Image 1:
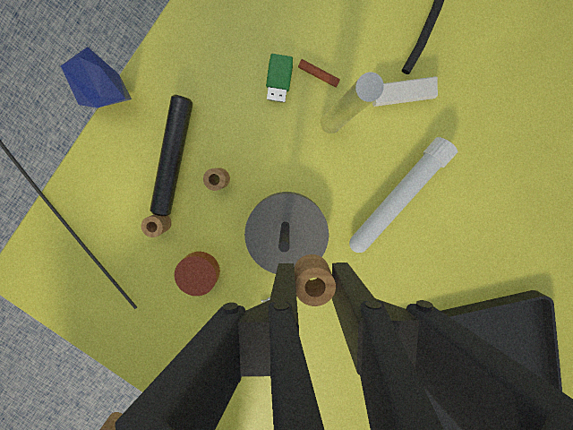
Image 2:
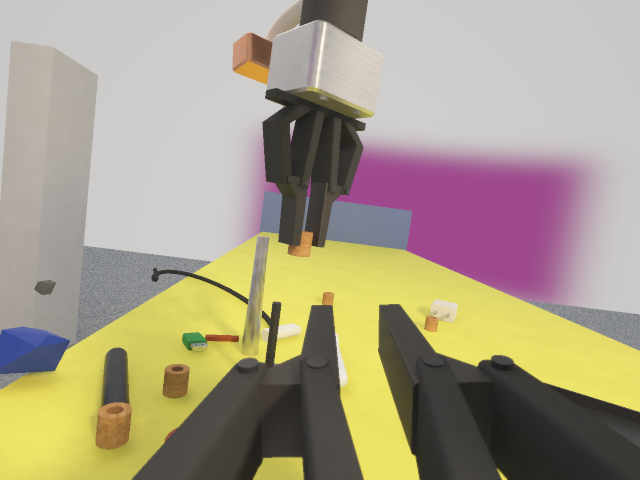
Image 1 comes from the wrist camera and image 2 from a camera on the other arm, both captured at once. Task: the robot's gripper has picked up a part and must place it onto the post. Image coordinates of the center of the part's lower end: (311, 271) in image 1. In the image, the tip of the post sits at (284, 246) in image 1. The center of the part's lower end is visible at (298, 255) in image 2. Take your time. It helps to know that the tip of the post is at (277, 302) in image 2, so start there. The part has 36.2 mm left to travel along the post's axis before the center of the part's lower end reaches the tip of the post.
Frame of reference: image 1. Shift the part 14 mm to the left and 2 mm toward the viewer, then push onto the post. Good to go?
Yes. It's already straight, so go ahead.
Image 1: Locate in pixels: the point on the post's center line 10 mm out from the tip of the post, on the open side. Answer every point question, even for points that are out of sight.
(283, 251)
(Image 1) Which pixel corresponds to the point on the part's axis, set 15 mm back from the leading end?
(314, 284)
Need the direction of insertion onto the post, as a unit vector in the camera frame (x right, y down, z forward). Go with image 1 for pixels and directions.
[0.01, -0.18, 0.98]
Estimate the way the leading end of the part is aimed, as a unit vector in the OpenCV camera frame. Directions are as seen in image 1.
[0.00, -0.18, 0.98]
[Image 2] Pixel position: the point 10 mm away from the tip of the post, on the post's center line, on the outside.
(278, 289)
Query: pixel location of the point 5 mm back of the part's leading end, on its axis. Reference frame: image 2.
(299, 248)
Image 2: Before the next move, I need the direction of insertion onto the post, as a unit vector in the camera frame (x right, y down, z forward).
[-0.13, 0.99, 0.08]
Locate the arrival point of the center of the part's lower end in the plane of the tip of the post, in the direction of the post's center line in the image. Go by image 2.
(292, 302)
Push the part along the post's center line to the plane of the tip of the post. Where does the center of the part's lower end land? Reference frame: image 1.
(306, 248)
